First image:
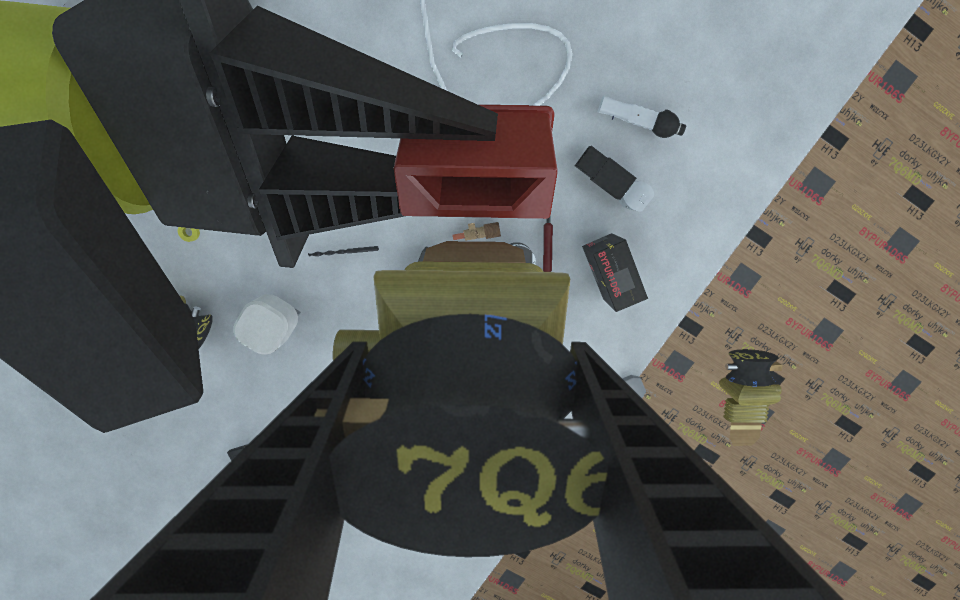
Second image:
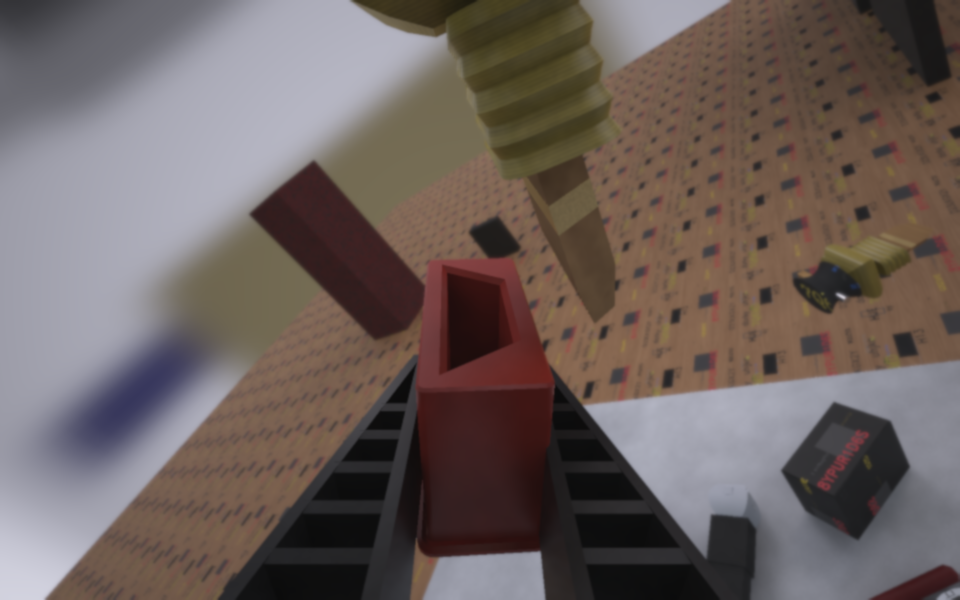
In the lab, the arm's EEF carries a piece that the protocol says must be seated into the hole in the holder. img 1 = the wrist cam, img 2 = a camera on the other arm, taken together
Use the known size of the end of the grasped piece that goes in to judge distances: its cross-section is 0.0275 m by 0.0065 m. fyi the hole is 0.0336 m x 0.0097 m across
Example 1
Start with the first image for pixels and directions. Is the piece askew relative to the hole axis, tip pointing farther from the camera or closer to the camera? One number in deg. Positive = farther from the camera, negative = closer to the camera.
22

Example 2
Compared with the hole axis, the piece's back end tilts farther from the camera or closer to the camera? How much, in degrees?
closer, 22°

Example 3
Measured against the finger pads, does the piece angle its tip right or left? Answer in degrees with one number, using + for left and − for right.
-1

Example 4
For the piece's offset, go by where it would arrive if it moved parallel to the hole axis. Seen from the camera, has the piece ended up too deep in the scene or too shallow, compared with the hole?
Too deep

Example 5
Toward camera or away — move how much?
19.0 mm toward the camera.
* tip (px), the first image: (475, 247)
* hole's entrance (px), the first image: (475, 194)
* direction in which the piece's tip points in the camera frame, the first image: [0.01, -0.47, 0.88]
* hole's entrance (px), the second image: (476, 306)
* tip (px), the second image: (591, 294)
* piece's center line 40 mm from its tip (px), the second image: (505, 38)
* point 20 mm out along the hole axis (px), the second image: (475, 185)
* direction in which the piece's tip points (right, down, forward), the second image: [0.38, 0.83, 0.42]
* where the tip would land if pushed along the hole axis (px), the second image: (590, 303)
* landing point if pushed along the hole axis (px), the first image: (475, 243)
